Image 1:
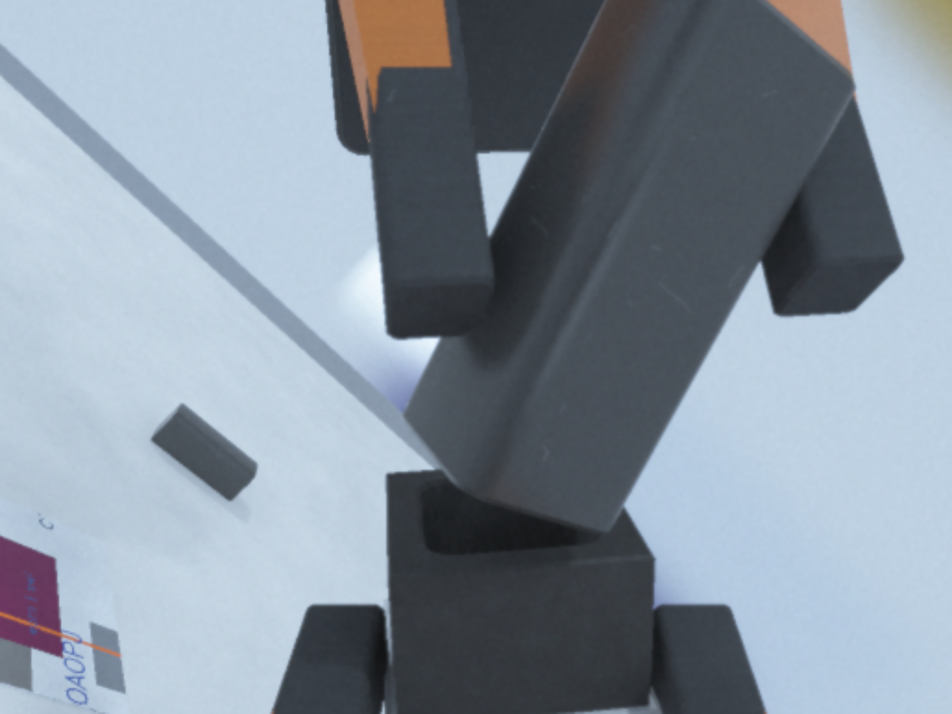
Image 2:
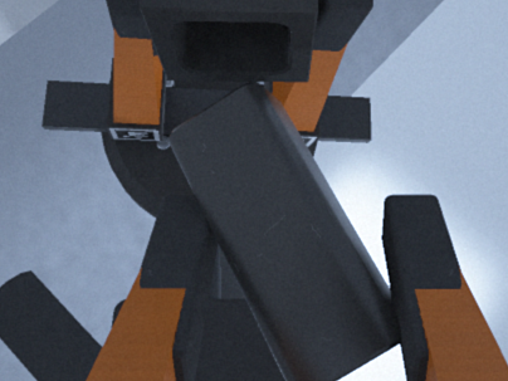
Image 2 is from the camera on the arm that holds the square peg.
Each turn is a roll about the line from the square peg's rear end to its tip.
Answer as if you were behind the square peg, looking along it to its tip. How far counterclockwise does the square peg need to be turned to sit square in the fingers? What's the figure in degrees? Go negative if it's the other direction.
-17
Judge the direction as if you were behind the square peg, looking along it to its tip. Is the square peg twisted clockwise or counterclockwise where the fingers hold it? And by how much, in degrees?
counterclockwise, 17°
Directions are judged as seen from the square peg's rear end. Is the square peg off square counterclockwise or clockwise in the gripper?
counterclockwise
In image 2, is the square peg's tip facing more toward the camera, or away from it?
away
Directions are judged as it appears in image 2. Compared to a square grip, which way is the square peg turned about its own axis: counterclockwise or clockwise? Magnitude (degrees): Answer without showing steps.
counterclockwise, 17°
